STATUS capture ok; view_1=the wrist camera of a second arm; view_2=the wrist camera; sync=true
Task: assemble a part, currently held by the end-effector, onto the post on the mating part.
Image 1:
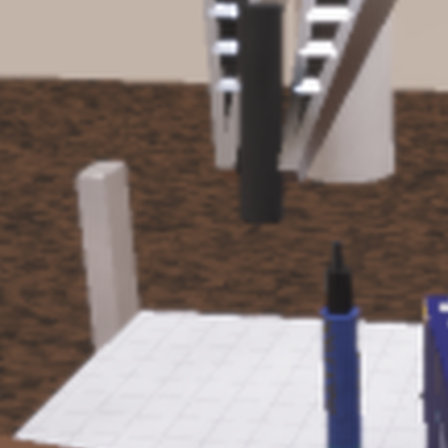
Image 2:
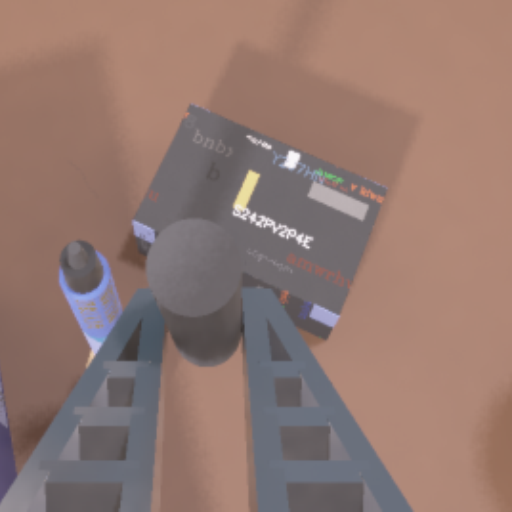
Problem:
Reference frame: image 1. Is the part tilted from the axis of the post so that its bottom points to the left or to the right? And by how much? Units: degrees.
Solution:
left, 2.6°

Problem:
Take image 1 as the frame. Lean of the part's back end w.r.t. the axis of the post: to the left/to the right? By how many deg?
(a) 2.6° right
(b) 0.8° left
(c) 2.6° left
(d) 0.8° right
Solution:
a

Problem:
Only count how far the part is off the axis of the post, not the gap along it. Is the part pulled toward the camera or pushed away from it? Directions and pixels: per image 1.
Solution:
pushed

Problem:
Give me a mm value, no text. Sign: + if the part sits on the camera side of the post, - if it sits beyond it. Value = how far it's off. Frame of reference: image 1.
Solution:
-16.4

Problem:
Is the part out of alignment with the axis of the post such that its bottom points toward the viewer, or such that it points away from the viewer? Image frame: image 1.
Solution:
toward

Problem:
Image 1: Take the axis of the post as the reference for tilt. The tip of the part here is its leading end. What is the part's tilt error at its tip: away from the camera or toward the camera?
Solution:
The tip is off by 2.6° toward the camera.

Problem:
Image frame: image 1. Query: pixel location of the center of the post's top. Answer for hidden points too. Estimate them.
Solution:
[336, 241]

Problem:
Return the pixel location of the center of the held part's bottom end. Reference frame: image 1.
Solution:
[261, 219]

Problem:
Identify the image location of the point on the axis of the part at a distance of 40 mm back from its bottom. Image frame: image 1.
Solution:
[260, 37]

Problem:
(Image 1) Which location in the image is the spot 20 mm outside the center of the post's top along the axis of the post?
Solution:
[333, 149]

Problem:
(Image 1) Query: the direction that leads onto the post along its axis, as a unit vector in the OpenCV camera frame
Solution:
[-0.01, 0.95, 0.32]

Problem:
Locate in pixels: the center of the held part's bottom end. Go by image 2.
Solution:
[207, 330]

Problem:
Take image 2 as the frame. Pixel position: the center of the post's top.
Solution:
[74, 248]

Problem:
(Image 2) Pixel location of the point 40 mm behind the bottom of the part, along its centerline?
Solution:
[196, 278]

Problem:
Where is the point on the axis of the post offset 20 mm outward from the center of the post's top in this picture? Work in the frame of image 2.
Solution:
[58, 207]

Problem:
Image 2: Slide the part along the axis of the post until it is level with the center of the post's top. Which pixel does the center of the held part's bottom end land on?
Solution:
[207, 331]

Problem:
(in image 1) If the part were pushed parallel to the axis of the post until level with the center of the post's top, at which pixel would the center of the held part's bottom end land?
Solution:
[262, 221]

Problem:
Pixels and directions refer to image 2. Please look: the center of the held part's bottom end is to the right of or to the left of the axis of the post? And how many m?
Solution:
right, 0.0195 m

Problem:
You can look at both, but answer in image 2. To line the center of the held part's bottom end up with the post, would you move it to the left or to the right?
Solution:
left
